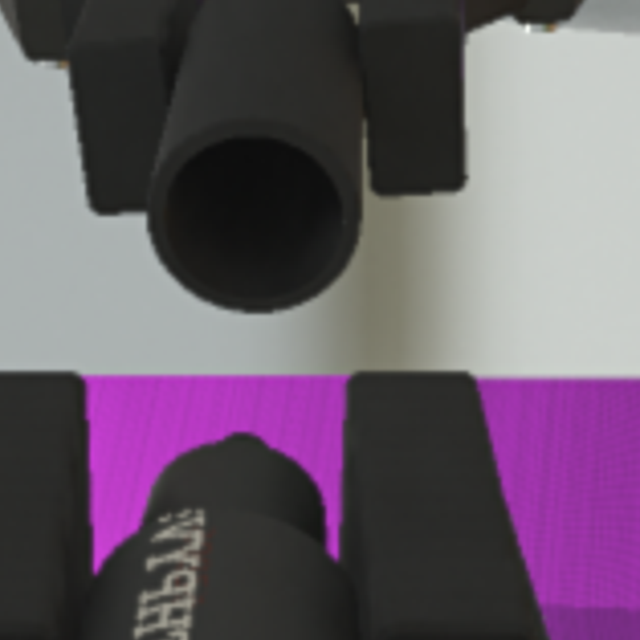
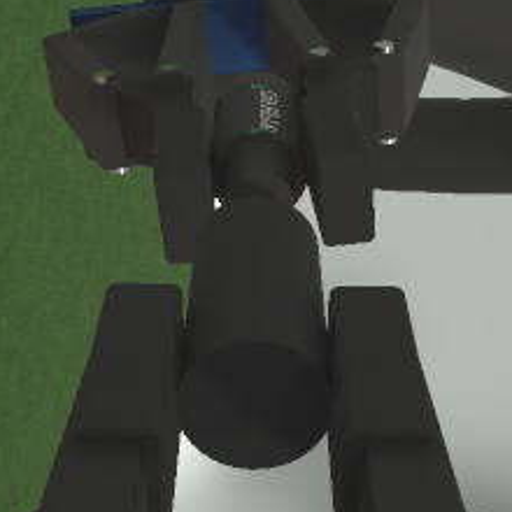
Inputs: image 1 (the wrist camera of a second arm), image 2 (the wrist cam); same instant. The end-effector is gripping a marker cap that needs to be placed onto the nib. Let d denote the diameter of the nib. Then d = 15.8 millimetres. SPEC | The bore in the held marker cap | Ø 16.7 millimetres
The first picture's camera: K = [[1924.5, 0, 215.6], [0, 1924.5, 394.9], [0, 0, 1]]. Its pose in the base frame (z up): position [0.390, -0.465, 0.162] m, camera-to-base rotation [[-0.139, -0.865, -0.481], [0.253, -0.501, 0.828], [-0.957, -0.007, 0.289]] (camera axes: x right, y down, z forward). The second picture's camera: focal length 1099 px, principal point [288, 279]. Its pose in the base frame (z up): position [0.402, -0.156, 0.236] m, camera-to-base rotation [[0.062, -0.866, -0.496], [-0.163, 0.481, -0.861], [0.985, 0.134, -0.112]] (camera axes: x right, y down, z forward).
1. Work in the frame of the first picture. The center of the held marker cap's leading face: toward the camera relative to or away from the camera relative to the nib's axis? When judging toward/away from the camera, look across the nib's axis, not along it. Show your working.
The first picture: leading end at [253, 219], nib at [243, 456]
The second picture: leading end at [256, 251], nib at [257, 225]
Let g be the gap along the axis, d the offset away from the first picture's camera, and s the offset to the right in the first picture
s ≈ -1.6 mm
In the first picture it looks 21.8 mm out along the axis: 0.53 g - 0.85 d - 0.01 s = 21.8
In the second picture it looks 4.1 mm out along the axis: 0.45 g + 0.88 d + 0.18 s = 4.1
Solving: g = 27.0 mm, d = -8.8 mm
Answer: toward
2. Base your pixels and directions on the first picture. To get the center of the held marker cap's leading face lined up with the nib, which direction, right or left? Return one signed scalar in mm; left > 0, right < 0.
-1.6
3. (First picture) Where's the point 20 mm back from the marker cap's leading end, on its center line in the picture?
[264, 135]
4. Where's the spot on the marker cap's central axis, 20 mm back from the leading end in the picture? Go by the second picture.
[255, 316]
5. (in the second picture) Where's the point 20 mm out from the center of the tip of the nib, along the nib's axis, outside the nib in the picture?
[257, 278]
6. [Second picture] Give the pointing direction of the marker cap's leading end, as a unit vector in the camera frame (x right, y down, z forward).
[-0.02, -0.49, 0.87]
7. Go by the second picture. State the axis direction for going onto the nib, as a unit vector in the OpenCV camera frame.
[-0.02, -0.49, 0.87]
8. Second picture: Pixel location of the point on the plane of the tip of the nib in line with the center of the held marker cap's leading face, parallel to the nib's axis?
[257, 182]
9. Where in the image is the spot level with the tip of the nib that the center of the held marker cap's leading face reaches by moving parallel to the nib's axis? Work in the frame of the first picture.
[234, 362]
